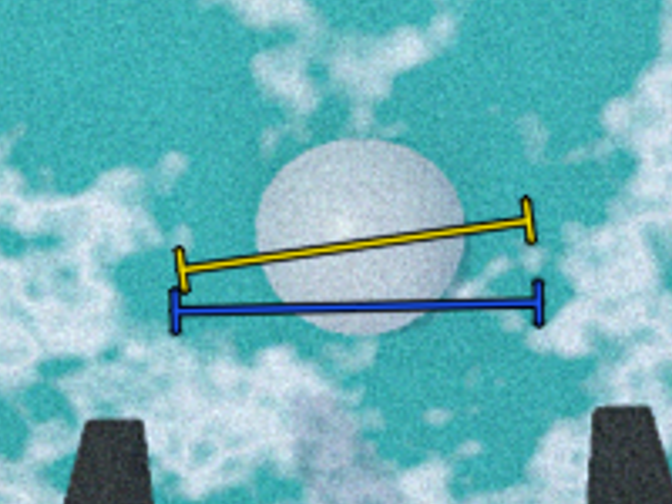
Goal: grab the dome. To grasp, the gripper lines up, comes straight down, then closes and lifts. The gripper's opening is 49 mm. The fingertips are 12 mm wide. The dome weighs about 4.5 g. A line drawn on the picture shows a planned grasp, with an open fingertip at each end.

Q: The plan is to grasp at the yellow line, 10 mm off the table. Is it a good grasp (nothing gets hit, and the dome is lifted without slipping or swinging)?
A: No
